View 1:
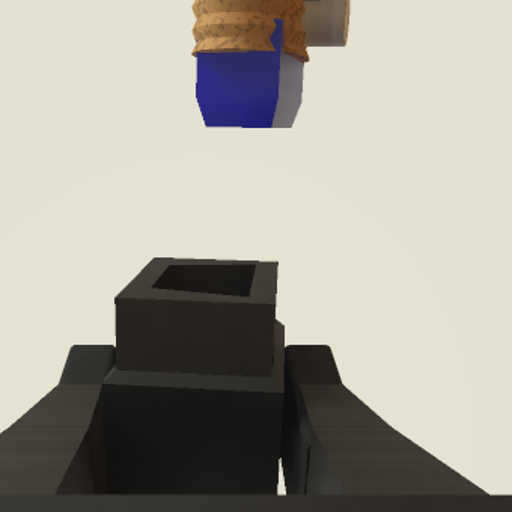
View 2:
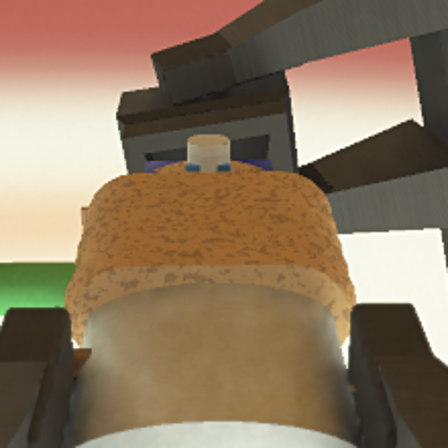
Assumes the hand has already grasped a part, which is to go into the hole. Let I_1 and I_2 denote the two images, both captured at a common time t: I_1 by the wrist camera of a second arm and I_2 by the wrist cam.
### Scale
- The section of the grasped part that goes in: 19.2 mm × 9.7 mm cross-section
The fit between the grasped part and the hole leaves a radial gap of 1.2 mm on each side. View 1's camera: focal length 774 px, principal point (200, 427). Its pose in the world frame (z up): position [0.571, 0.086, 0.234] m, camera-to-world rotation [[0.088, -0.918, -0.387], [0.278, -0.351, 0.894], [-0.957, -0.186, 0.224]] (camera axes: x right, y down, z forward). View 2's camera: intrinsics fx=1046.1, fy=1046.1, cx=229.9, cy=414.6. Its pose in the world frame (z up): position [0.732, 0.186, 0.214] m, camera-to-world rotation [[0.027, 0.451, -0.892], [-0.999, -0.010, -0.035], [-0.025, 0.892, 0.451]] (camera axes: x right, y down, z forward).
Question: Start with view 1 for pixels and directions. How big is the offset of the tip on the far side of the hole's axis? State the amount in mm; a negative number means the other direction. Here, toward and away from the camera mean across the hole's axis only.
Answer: 0

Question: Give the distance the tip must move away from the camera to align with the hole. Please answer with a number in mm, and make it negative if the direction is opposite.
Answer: 0

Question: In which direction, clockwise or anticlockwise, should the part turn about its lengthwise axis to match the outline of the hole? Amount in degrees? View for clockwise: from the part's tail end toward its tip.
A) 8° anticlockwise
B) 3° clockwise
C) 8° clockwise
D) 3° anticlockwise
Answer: A

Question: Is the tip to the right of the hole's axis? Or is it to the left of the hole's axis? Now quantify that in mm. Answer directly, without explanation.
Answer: 5 mm right
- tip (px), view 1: (249, 127)
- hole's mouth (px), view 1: (206, 277)
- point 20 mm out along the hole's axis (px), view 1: (209, 111)
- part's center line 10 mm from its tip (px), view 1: (253, 35)
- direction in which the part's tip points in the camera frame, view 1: [-0.02, 0.93, 0.37]
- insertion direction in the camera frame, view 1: [-0.02, 0.93, 0.37]
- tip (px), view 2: (208, 185)
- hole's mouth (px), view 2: (212, 177)
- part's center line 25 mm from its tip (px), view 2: (209, 244)
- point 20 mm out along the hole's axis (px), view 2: (213, 217)
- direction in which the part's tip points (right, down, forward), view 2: [-0.02, -0.52, 0.86]
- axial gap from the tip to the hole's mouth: 18 mm
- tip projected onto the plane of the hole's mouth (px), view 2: (208, 150)
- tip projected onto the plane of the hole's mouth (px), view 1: (243, 278)

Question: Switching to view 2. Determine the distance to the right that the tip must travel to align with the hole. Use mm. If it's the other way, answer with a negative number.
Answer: 1
